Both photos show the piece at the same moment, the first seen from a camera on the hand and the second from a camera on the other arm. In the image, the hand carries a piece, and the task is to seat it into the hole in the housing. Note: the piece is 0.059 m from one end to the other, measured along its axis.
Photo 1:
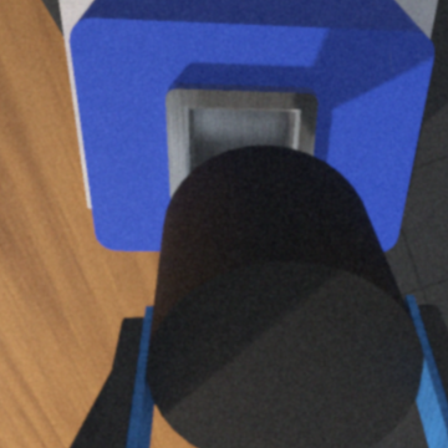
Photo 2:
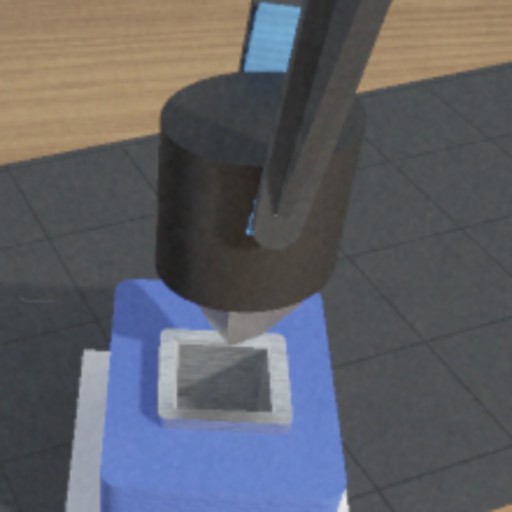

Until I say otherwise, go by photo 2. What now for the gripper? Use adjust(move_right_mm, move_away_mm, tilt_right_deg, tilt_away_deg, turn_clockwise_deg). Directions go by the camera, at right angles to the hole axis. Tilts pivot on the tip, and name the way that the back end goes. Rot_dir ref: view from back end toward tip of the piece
adjust(-1.5, -5.1, 1, -2, 31)
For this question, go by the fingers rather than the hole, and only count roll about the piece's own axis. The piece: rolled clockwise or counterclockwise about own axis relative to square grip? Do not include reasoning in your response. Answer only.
Counterclockwise
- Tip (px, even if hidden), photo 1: [262, 192]
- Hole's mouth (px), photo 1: [241, 160]
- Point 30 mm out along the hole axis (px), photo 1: [242, 226]
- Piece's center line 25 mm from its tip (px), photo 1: [270, 253]
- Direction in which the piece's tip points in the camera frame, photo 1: [-0.10, -0.54, 0.83]
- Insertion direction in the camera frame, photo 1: [-0.07, -0.56, 0.83]
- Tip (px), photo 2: [236, 329]
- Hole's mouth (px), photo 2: [223, 374]
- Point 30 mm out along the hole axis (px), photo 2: [236, 287]
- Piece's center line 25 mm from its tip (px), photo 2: [246, 249]
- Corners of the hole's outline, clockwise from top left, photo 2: [178, 341], [268, 345], [272, 410], [177, 405]
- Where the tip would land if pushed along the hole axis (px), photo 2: [231, 362]
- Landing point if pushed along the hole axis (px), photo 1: [260, 168]
